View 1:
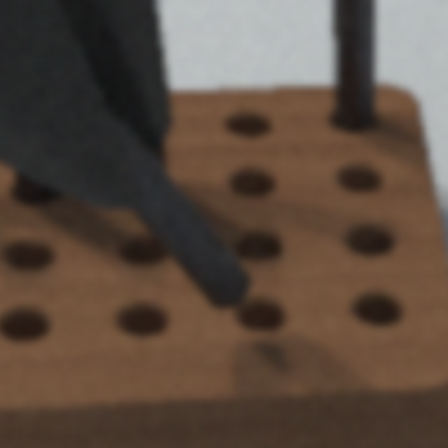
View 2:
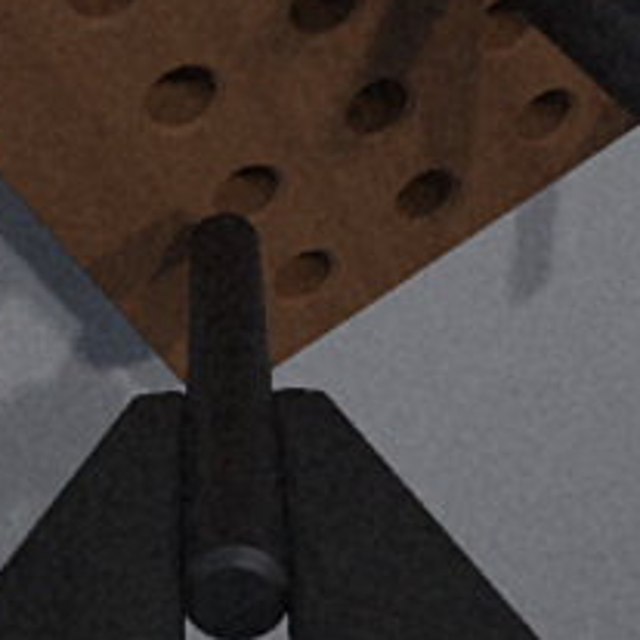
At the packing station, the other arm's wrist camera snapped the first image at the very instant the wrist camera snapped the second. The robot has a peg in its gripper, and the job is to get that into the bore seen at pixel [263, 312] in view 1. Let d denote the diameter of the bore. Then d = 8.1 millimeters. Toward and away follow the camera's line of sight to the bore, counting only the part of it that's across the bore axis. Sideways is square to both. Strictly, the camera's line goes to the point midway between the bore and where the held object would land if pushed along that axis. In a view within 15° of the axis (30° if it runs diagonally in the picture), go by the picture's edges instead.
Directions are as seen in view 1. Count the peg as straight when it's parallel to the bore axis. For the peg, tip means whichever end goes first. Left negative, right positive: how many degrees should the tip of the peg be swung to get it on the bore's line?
-27°
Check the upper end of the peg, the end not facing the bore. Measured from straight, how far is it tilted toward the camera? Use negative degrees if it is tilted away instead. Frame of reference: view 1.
11°
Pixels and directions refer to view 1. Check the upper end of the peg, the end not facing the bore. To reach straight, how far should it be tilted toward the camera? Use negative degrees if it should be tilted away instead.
-11°
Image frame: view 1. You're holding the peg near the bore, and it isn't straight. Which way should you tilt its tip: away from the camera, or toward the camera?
toward
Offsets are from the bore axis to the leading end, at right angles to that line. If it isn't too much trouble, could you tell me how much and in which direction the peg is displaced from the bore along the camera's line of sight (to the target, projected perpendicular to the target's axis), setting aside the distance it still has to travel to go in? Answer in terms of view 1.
4.7 mm toward the camera
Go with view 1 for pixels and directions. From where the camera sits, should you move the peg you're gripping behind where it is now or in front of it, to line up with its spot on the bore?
Behind
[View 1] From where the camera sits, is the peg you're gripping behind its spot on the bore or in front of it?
In front
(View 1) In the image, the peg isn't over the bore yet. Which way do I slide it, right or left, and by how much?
Right, 4.6 mm
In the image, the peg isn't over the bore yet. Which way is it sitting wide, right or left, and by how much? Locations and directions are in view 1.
Left, 4.6 mm
